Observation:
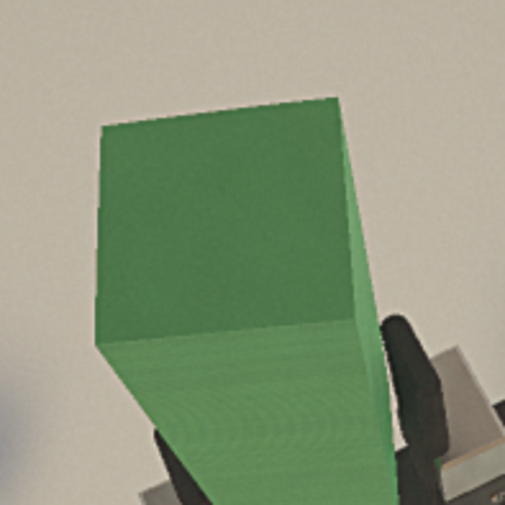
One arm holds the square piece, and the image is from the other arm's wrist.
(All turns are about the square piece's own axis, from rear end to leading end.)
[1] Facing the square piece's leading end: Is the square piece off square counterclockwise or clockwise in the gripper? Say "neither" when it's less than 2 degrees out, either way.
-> Clockwise
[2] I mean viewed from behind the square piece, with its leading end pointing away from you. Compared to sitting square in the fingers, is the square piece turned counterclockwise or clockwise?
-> Counterclockwise
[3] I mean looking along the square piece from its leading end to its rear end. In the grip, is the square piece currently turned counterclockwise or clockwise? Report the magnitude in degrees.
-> 21.0 degrees clockwise
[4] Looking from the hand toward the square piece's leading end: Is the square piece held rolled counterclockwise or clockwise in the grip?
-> Counterclockwise
